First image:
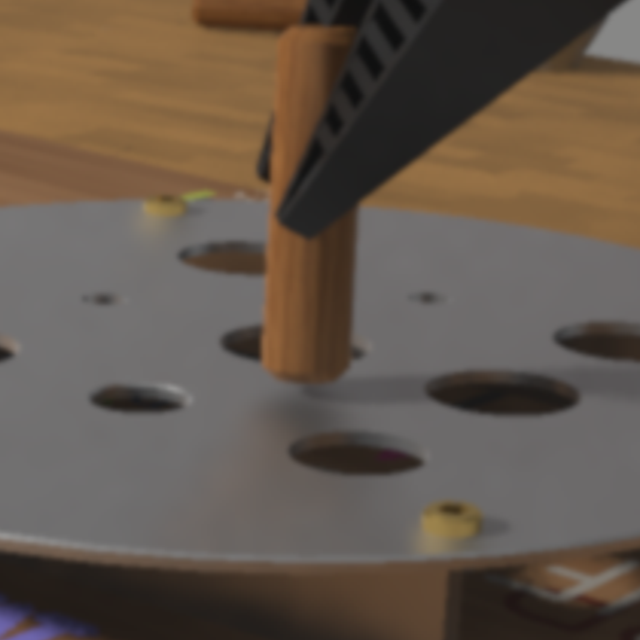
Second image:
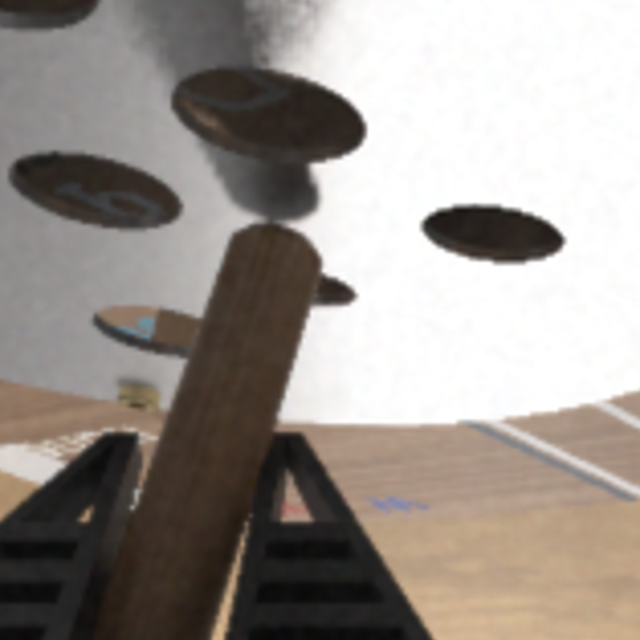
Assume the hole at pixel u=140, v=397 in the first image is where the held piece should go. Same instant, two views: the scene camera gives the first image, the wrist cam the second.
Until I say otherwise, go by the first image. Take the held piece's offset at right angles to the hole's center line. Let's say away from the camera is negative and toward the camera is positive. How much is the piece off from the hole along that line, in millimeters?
-3.8 mm

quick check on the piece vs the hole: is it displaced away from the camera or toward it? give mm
away from the camera, 3.8 mm

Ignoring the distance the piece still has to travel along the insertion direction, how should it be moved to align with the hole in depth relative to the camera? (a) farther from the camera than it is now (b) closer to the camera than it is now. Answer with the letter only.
b

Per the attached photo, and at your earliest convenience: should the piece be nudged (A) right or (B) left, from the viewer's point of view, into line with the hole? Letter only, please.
B

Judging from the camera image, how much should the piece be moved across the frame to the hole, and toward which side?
18.5 mm toward the left

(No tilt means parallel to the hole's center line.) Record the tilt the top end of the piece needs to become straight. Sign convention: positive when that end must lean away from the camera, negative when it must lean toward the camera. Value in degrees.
-6.5°

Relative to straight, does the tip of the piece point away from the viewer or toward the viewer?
toward
